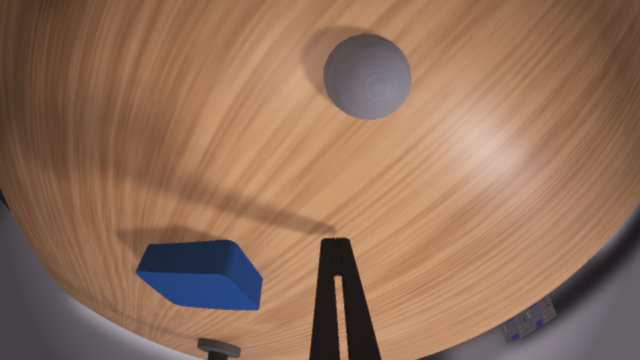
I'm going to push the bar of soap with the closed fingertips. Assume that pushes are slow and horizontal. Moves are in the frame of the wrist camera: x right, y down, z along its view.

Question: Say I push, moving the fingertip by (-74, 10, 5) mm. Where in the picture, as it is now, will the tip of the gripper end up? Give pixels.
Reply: (220, 249)

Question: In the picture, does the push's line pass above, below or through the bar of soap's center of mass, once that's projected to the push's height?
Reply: Above it

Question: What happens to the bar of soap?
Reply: It slides, and turns counterclockwise by about 10° (seen from above).
